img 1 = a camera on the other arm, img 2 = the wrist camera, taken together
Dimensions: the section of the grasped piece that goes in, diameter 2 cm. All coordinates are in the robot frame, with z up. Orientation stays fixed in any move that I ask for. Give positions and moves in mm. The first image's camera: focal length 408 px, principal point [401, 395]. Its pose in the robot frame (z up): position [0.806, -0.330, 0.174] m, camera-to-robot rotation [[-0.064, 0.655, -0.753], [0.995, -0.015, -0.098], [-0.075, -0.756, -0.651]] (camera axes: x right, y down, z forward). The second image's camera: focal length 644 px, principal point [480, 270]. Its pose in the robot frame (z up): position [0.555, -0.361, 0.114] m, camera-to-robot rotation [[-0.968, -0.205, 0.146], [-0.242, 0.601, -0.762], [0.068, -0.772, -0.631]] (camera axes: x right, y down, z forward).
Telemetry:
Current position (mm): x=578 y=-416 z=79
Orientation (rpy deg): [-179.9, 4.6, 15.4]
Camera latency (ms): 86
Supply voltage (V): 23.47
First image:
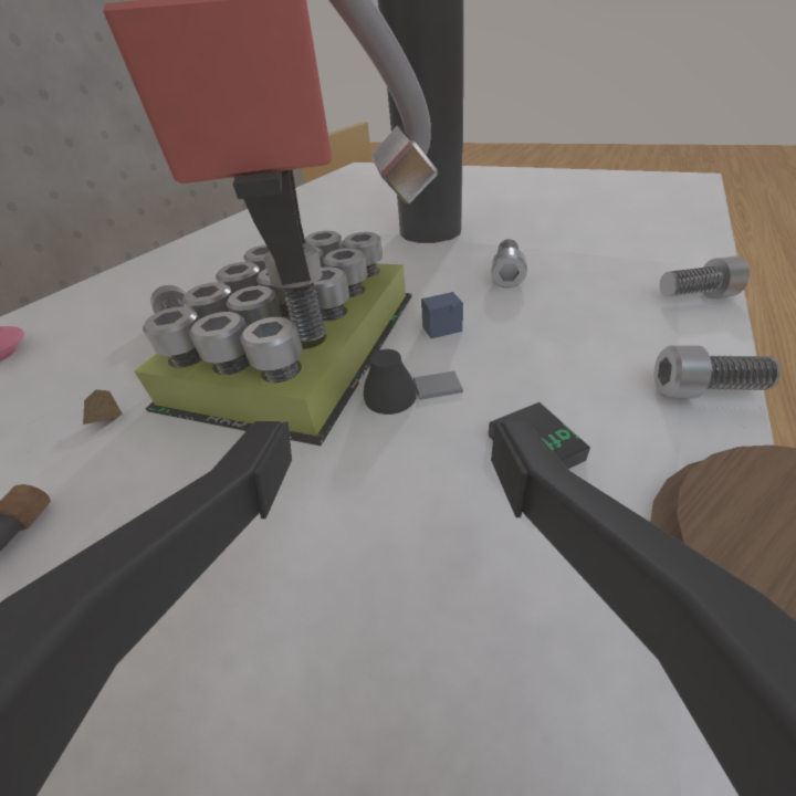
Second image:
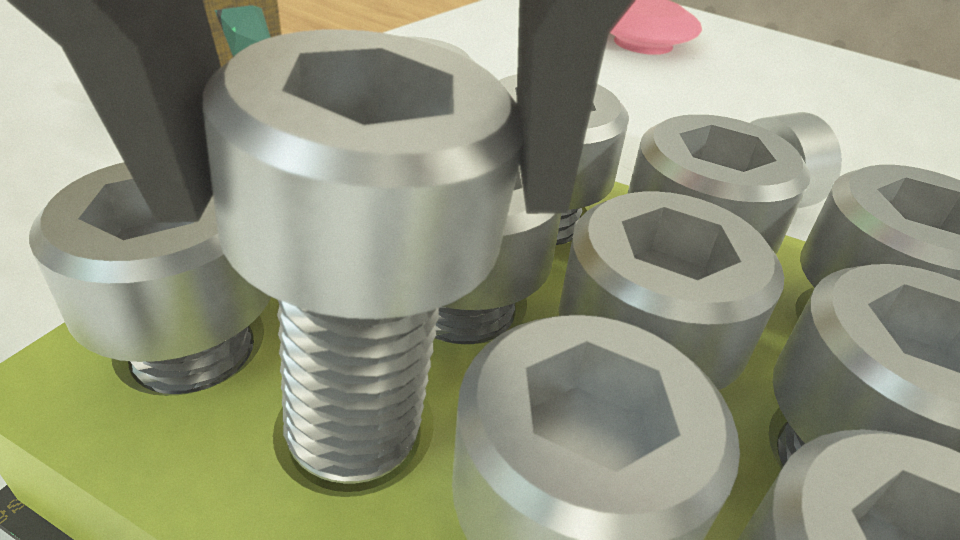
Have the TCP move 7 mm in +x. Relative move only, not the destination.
x=7 y=0 z=0
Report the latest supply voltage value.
23.47 V
